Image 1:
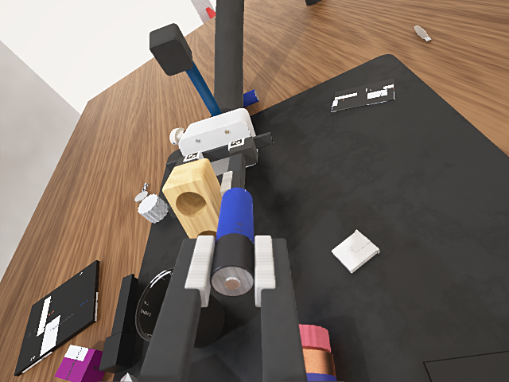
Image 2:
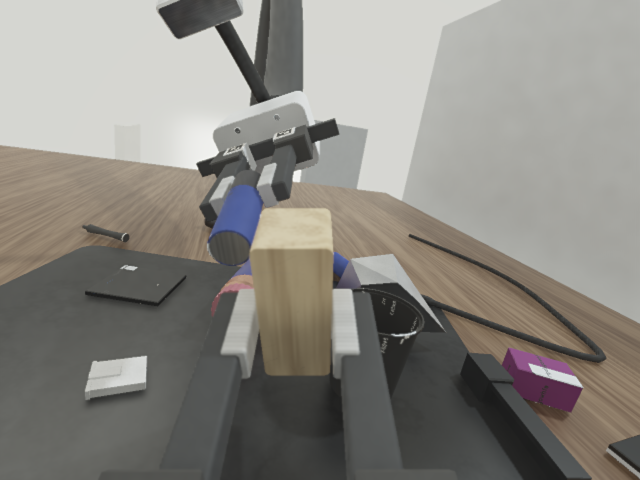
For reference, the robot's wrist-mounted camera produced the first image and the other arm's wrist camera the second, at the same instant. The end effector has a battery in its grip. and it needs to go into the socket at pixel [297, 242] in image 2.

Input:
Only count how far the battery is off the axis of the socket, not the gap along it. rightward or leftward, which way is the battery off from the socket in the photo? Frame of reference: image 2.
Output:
leftward
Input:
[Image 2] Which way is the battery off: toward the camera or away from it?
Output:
Away from the camera, 14 mm.
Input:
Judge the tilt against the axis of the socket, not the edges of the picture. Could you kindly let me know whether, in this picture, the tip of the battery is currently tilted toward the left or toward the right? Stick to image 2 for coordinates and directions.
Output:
The tip is tilted toward the right.
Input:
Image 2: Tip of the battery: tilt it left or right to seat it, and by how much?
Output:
Left by 2°
